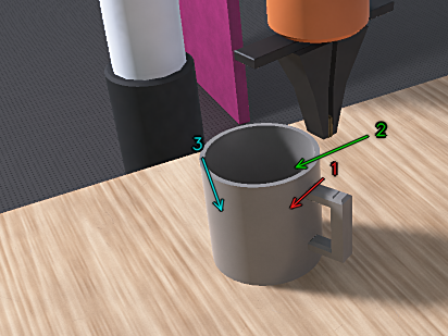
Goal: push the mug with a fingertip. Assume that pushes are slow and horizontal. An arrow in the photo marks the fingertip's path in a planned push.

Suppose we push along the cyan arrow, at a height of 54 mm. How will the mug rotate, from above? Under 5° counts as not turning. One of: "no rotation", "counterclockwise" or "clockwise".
counterclockwise

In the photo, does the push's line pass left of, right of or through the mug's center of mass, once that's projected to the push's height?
Left of it

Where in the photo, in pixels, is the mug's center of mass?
(271, 213)

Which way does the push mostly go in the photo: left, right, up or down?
down
